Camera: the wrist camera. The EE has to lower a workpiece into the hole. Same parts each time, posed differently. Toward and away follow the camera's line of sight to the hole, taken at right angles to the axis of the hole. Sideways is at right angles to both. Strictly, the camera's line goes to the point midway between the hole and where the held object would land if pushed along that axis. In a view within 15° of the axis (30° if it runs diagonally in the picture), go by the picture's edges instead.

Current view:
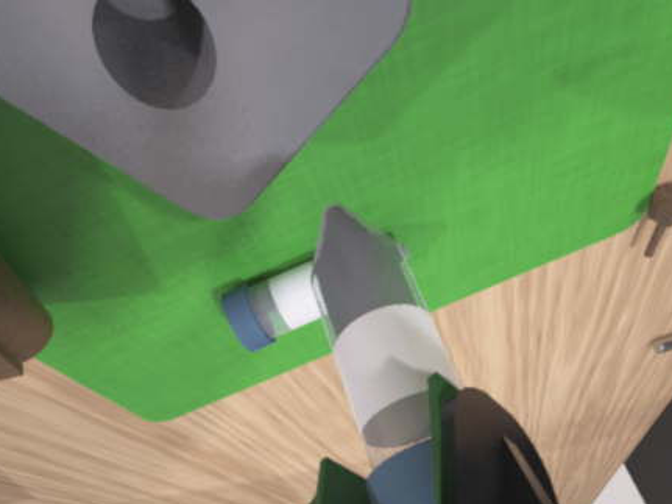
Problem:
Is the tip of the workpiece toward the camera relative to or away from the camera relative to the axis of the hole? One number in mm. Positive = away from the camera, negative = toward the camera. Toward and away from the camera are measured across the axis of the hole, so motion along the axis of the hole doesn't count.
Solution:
22.2

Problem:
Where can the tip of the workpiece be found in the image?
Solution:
(334, 211)

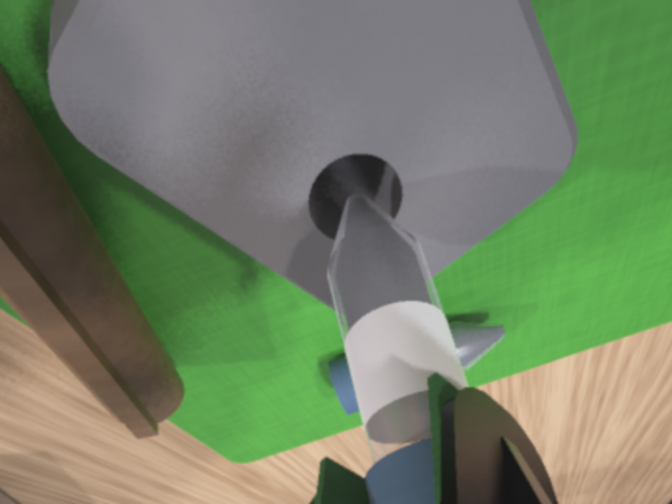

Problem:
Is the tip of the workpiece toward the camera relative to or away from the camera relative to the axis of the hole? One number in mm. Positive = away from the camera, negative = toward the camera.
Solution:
0.2

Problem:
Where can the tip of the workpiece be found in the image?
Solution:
(357, 203)

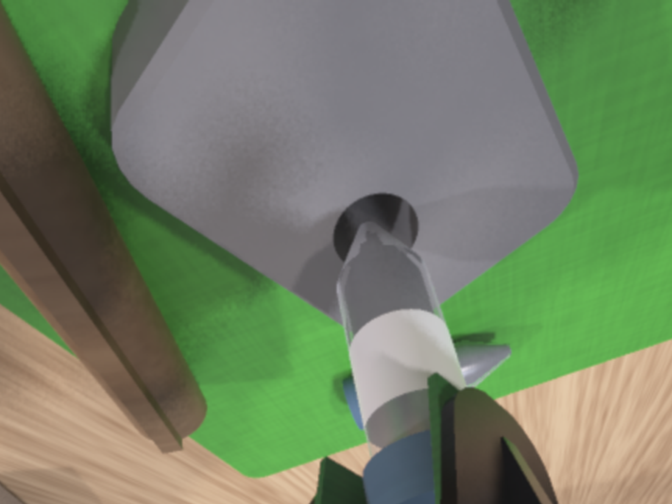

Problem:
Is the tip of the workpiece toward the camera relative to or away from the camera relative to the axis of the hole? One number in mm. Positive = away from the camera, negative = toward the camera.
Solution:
-2.7

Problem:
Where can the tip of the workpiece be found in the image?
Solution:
(368, 231)

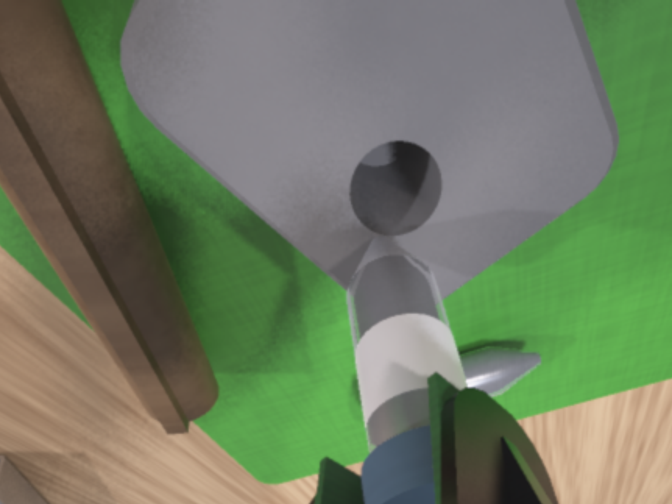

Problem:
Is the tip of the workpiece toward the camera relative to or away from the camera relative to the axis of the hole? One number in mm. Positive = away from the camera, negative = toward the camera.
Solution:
9.2

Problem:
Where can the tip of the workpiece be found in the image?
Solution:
(380, 245)

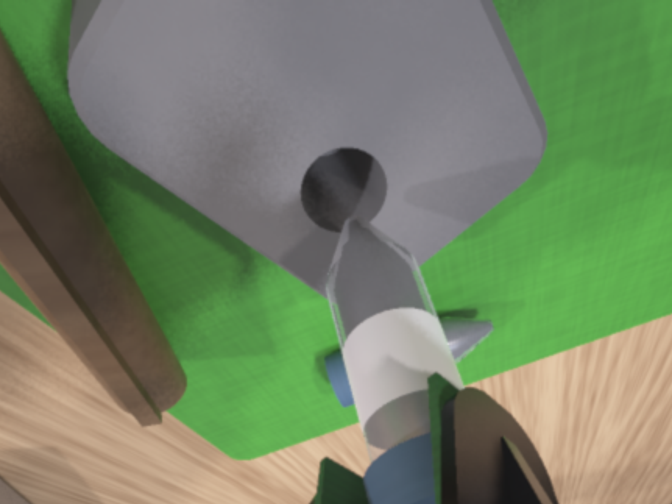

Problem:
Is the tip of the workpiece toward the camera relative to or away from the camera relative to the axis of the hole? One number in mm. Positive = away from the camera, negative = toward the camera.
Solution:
0.0

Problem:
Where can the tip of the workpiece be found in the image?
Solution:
(354, 225)

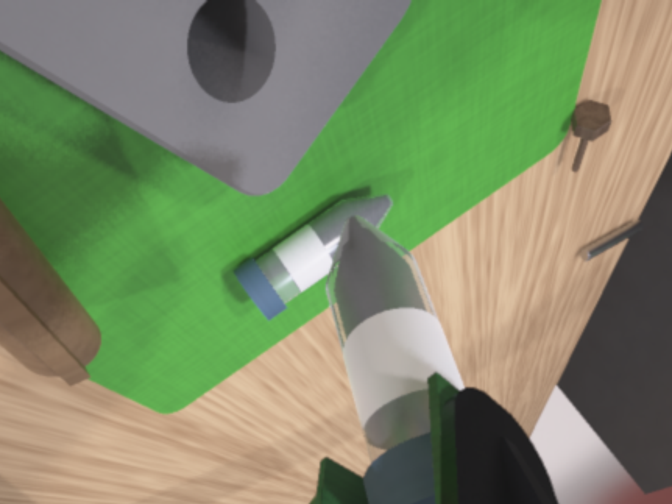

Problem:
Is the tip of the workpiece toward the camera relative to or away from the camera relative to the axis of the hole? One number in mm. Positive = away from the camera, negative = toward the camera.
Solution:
11.8

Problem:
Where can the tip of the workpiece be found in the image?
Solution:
(354, 225)

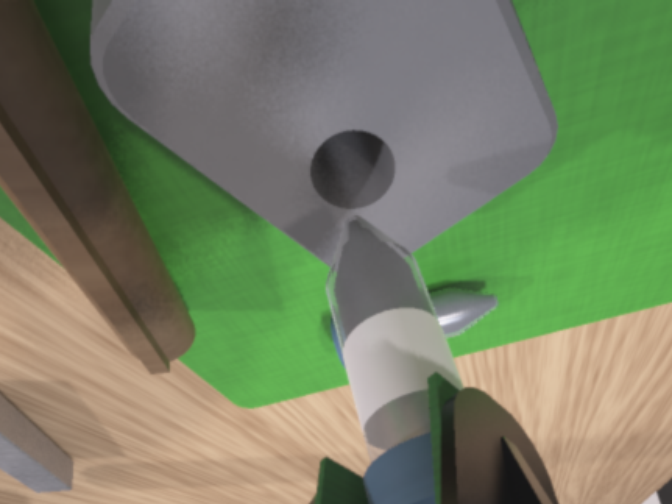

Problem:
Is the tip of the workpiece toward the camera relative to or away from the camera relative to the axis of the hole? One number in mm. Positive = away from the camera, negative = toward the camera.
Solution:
-2.2

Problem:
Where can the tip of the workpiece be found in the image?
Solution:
(354, 225)

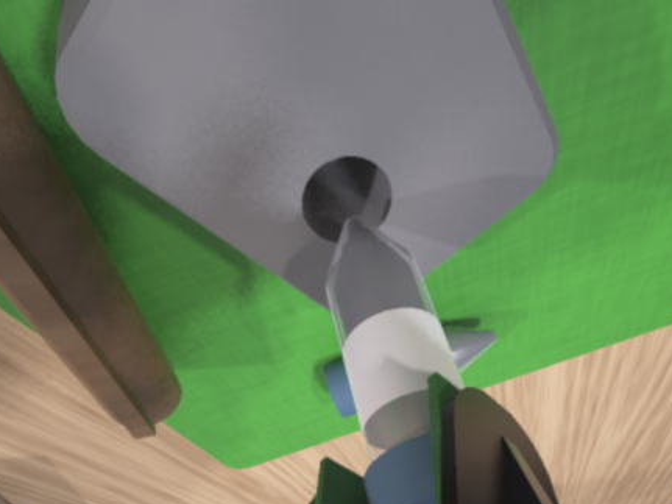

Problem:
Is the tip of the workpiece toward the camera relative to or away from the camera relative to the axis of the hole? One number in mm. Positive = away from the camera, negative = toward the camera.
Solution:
2.2

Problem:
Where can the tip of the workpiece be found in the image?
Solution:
(354, 225)
